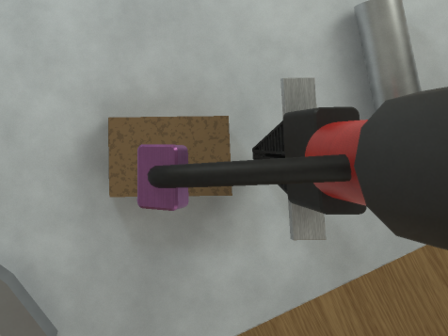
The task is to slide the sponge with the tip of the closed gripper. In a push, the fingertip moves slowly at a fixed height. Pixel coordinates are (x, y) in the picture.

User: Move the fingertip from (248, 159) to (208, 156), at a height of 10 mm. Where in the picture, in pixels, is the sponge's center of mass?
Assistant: (167, 155)

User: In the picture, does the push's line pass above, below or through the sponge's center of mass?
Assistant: Through it

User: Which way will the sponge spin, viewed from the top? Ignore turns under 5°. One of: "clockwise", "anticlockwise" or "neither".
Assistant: neither
